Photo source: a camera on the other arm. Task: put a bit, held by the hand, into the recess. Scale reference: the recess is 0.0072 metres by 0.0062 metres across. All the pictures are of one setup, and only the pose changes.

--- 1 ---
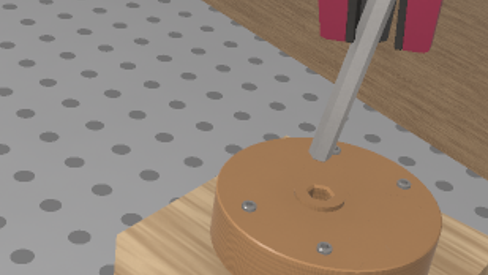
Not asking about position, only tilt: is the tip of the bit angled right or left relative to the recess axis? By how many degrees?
8° left
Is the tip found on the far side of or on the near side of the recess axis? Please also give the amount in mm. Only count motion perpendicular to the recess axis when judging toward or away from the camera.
2.4 mm to the far side
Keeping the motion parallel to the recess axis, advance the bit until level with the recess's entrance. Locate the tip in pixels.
[312, 186]

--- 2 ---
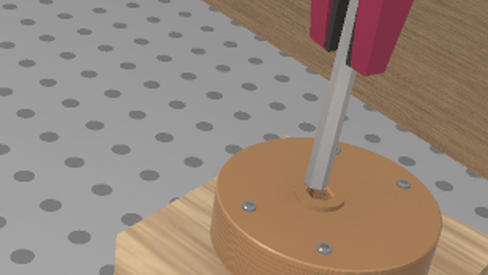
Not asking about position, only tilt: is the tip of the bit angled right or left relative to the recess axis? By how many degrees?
2° left
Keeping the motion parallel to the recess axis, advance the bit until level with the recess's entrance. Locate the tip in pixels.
[313, 191]

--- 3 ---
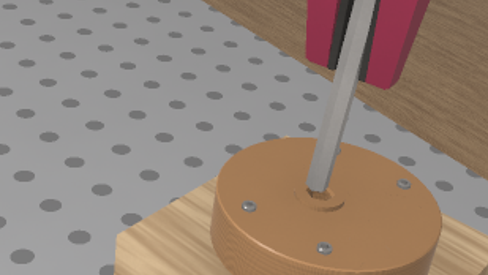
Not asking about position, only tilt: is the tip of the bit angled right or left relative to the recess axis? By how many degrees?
3° left
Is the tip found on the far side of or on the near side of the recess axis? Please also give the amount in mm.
2.1 mm to the far side
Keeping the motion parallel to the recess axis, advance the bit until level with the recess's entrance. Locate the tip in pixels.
[316, 187]

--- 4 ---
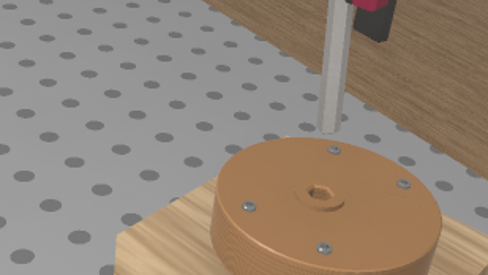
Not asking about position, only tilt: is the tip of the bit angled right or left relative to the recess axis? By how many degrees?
5° right
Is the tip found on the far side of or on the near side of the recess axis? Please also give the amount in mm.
2.1 mm to the far side
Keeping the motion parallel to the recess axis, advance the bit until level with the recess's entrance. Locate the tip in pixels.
[316, 187]

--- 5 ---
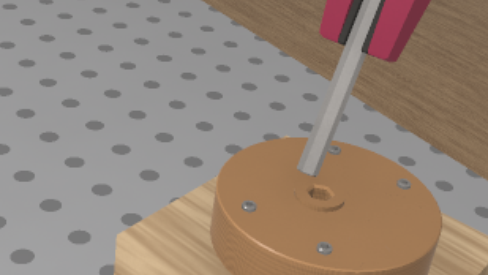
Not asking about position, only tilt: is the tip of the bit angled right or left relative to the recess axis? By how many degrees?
10° left
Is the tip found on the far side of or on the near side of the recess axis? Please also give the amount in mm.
5.6 mm to the far side
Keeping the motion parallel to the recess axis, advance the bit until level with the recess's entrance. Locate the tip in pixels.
[305, 178]

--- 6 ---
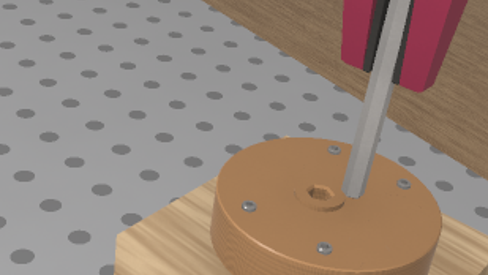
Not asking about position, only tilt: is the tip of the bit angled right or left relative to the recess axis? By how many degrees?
1° left
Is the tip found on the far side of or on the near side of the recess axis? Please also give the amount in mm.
0.5 mm to the near side
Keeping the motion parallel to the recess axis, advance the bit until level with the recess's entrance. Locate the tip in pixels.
[350, 200]

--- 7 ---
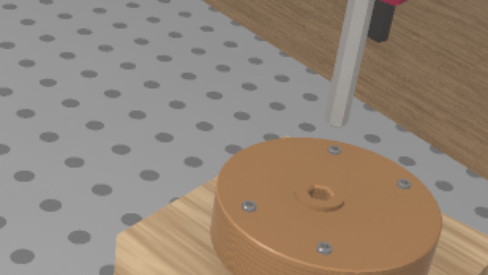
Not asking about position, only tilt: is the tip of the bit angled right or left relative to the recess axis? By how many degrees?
0°
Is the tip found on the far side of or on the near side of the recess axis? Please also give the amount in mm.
0.0 mm
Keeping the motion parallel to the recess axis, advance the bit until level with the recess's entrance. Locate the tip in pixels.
[320, 192]

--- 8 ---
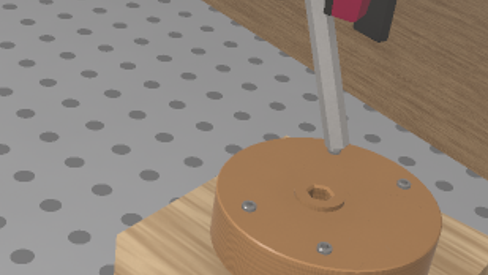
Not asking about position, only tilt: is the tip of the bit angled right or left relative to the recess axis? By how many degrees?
18° right
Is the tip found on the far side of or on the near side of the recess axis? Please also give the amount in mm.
7.2 mm to the near side
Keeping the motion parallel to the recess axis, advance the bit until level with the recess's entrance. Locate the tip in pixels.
[324, 207]
